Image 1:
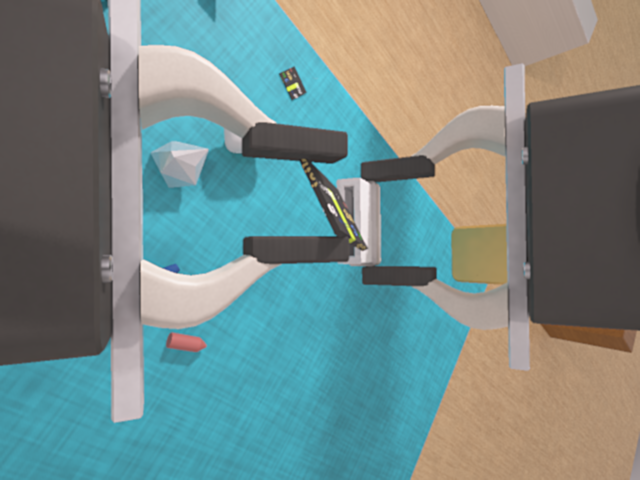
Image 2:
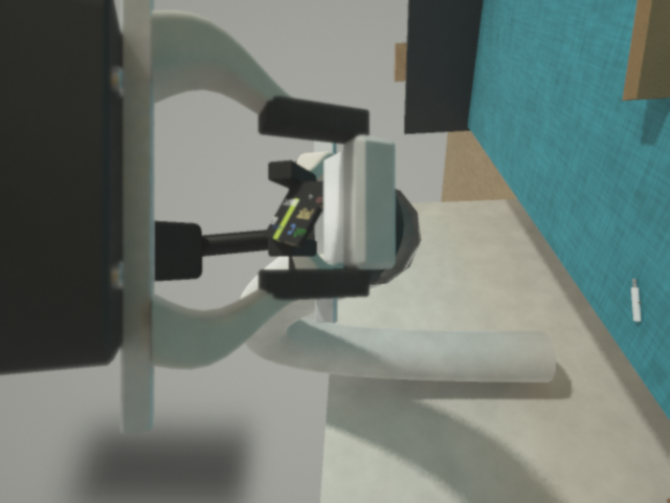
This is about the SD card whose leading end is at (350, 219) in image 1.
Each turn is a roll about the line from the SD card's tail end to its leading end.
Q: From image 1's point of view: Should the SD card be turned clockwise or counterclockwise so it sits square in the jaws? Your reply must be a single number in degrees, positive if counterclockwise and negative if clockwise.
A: -28
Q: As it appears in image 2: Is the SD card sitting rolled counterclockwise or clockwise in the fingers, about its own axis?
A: clockwise
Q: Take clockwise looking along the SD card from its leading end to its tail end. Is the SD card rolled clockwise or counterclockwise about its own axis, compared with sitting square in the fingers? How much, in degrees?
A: 28° clockwise
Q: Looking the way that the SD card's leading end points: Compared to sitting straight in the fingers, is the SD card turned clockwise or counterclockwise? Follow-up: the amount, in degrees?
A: 28° counterclockwise
